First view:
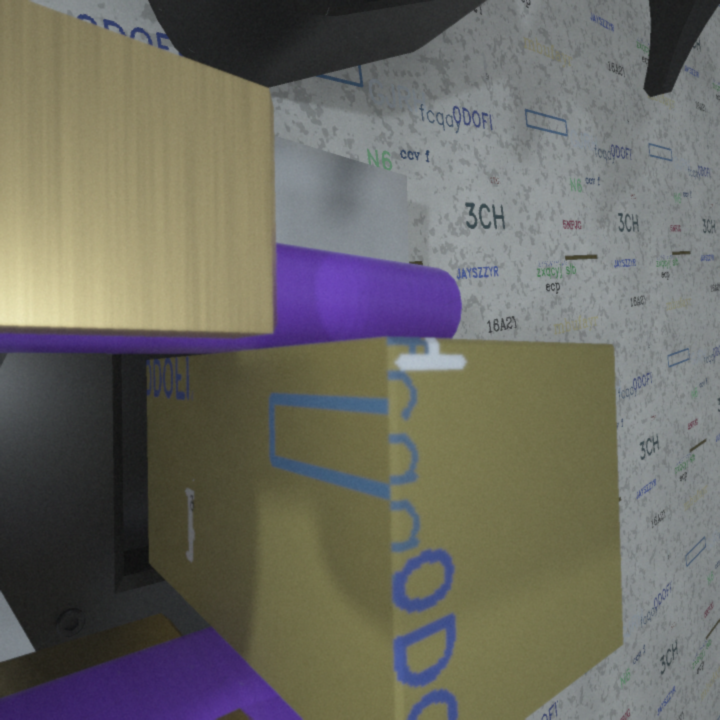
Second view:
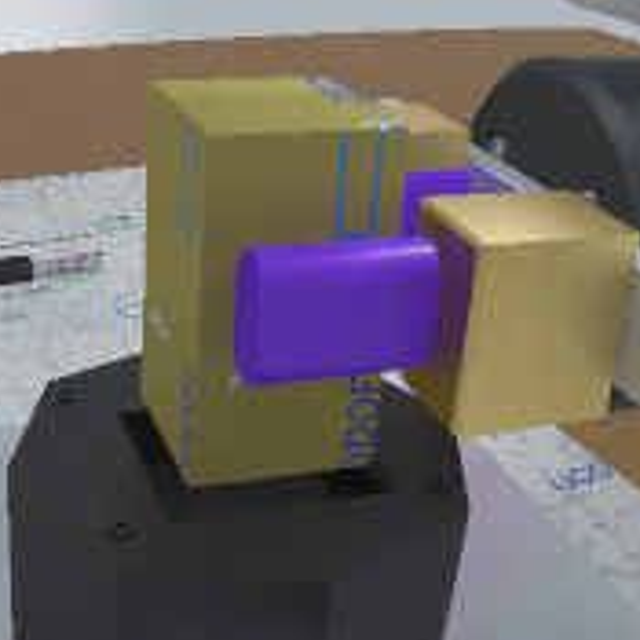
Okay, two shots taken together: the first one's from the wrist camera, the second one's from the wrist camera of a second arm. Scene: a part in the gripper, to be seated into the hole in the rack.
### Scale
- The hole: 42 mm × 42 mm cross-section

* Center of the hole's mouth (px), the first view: (235, 448)
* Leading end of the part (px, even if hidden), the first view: (240, 449)
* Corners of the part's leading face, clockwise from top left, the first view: (148, 362), (313, 361), (316, 519), (151, 558)
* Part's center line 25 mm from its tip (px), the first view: (307, 466)
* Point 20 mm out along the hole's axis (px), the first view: (283, 461)
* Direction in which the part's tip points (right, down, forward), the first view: [-0.62, 0.03, 0.79]
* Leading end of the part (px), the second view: (251, 430)
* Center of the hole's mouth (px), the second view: (248, 443)
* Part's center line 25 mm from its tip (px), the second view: (260, 314)
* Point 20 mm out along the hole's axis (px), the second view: (255, 353)
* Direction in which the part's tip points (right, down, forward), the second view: [-0.01, 0.92, 0.40]
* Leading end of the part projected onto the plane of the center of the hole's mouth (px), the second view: (249, 444)
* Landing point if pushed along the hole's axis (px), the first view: (234, 447)
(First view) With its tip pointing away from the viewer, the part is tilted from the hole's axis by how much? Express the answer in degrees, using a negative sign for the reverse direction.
0
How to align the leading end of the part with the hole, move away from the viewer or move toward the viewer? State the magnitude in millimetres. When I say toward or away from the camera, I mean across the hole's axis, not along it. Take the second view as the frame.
0 mm
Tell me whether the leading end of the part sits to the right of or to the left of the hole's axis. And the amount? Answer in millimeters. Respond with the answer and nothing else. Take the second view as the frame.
0 mm
